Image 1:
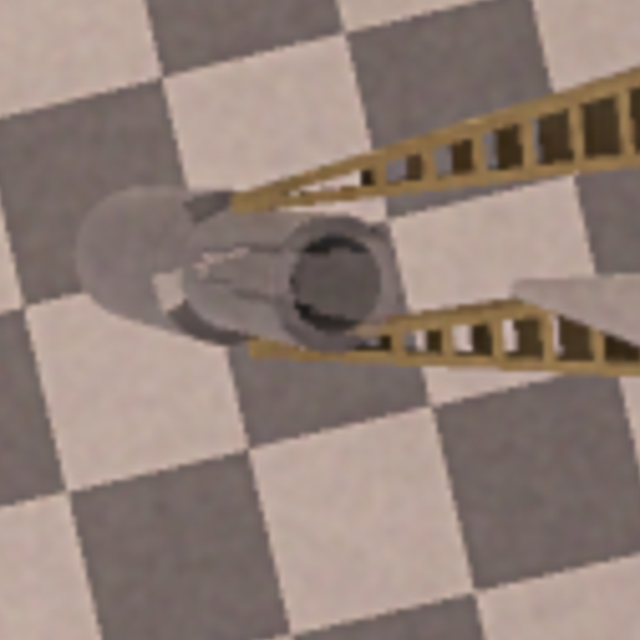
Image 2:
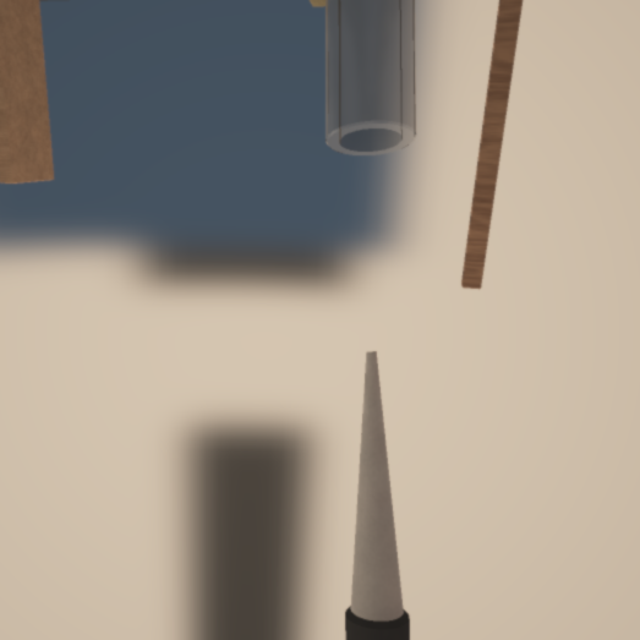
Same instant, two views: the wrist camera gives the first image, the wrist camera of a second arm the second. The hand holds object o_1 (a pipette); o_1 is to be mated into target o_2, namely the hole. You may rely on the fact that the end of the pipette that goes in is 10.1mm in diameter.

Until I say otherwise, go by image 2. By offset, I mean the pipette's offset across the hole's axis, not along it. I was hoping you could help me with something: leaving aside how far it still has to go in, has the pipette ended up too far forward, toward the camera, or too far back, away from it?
forward

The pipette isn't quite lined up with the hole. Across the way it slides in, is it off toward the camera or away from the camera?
toward

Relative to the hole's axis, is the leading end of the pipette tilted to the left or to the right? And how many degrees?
1 degree left
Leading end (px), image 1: (517, 288)
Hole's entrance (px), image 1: (335, 283)
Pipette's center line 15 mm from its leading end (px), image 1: (572, 297)
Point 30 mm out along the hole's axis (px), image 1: (412, 295)
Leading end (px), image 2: (371, 351)
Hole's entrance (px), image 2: (370, 140)
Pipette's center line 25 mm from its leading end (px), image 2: (374, 479)
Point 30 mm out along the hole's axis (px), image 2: (371, 279)
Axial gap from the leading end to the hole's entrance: 4.5 cm
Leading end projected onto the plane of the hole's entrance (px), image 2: (369, 127)
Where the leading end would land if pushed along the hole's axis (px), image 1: (385, 272)

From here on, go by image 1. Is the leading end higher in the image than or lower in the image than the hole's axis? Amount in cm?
0.2 cm higher

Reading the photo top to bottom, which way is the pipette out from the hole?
Toward the top
